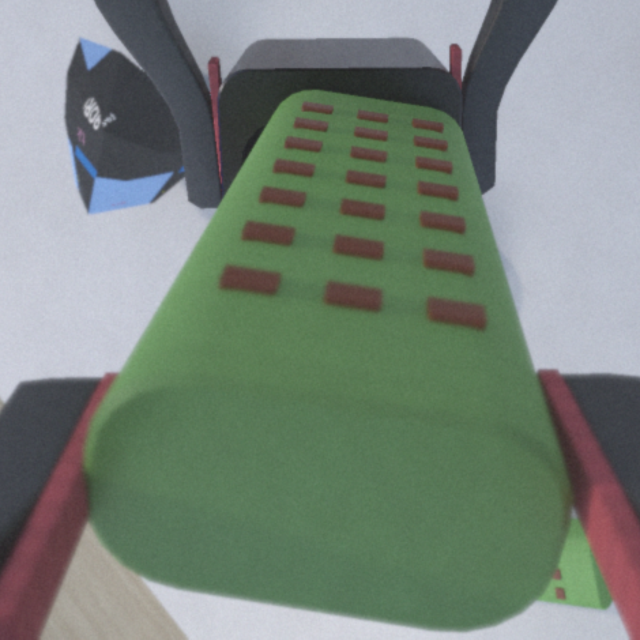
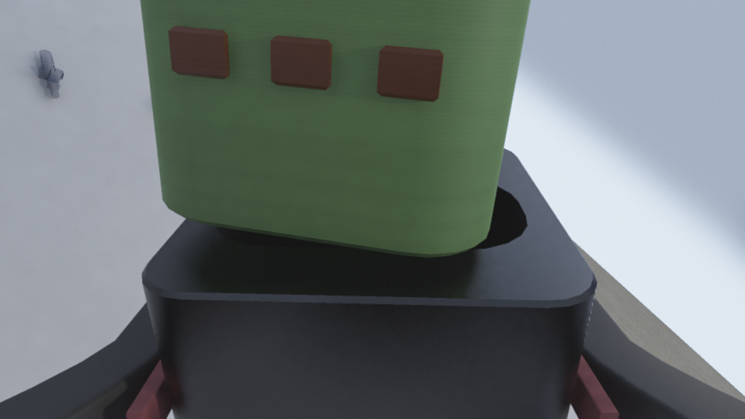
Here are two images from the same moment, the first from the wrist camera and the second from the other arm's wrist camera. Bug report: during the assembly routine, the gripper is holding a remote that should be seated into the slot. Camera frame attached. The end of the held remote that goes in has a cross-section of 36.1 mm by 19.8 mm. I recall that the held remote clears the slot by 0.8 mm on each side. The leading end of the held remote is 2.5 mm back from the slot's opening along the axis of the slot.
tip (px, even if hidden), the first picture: (366, 151)
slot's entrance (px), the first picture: (341, 175)
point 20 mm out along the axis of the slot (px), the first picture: (342, 205)
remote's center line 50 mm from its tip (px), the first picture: (354, 246)
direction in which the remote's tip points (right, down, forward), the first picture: [0.07, -0.38, 0.92]
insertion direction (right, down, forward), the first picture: [0.00, -0.36, 0.93]
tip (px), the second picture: (328, 204)
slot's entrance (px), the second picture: (370, 206)
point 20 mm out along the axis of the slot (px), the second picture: (369, 39)
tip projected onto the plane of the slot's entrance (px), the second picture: (329, 224)
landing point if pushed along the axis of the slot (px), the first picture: (365, 147)
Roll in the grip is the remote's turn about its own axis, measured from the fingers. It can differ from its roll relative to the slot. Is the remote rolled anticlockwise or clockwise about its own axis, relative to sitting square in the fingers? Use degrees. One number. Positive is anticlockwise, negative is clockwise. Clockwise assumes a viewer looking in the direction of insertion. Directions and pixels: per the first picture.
-9
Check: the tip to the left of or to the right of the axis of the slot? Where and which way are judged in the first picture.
right
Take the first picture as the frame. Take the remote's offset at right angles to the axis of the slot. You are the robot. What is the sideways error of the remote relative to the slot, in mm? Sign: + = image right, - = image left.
+4.5 mm
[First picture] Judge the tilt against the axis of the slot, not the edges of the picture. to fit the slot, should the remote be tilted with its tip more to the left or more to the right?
left
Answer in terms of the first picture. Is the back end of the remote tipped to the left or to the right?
left
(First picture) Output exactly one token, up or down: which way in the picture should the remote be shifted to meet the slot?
down
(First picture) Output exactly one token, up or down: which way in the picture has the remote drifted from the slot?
up
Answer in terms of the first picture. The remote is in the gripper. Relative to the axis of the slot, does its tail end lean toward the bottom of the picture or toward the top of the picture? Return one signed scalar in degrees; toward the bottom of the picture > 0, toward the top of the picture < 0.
1
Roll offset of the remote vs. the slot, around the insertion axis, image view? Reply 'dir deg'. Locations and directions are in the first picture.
cw 9
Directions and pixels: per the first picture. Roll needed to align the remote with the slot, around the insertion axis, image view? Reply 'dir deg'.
ccw 9
